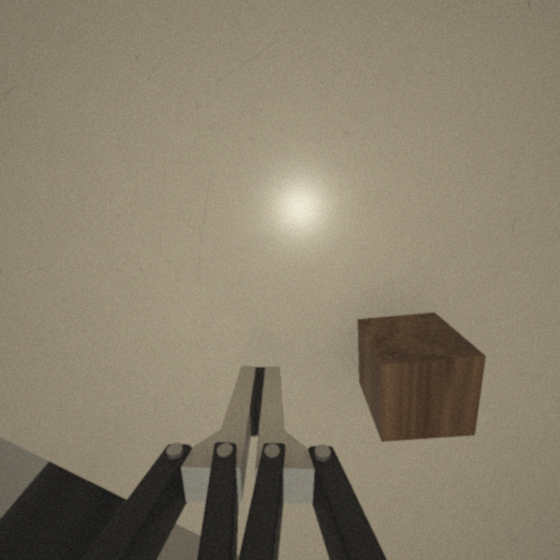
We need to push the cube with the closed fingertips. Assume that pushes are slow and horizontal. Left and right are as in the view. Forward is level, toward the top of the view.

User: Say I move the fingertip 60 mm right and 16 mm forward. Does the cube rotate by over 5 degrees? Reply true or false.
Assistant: true
